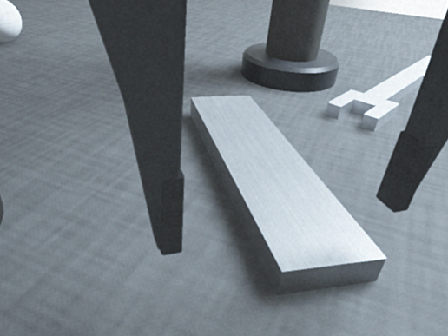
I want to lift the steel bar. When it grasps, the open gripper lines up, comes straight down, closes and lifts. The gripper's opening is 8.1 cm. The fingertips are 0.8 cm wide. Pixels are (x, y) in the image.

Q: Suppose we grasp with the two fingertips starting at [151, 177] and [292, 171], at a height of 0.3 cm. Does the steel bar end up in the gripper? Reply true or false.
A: false
